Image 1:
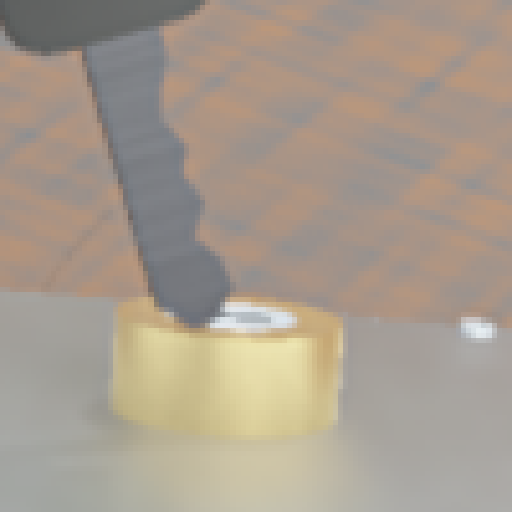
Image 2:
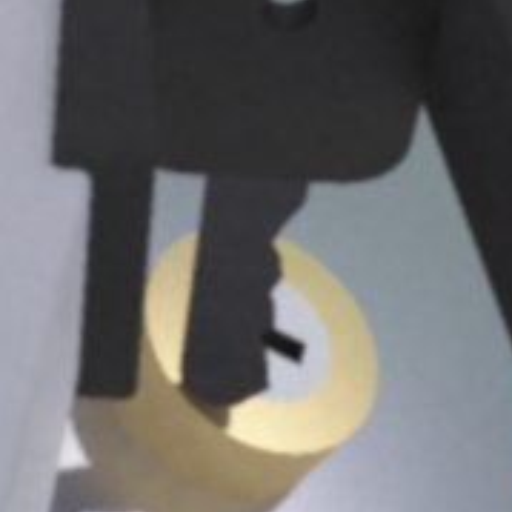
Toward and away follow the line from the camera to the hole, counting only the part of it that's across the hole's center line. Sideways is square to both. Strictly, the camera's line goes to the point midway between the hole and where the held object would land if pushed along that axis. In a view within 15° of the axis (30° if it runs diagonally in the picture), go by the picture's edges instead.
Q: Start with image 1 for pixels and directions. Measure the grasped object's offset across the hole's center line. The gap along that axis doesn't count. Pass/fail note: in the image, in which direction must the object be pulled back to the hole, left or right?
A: Right

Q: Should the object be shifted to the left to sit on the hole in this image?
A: No

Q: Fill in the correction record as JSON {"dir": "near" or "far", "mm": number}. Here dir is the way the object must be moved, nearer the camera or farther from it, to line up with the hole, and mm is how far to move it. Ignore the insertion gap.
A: {"dir": "far", "mm": 9.2}

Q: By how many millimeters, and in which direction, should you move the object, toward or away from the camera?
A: 9.2 mm away from the camera

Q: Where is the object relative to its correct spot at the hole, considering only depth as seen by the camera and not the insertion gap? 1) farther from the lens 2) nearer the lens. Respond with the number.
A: 2

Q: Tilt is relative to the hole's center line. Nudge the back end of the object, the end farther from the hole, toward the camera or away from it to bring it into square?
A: Toward the camera

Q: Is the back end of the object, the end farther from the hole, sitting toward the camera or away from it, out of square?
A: Away from it

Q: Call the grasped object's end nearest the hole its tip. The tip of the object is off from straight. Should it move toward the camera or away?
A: away

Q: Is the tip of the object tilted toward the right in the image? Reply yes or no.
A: yes

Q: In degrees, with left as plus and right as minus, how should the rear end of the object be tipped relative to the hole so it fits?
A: -20°
